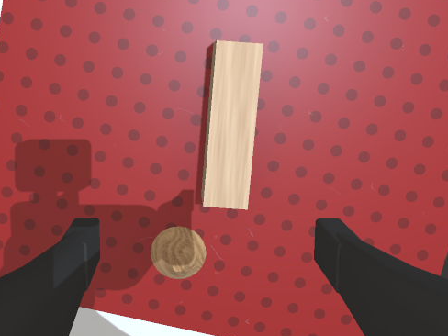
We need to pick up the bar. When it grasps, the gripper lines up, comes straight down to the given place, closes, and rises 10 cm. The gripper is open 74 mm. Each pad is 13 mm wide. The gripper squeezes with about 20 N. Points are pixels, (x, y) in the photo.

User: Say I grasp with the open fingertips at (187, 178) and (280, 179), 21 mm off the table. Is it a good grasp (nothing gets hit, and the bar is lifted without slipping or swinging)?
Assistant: Yes.
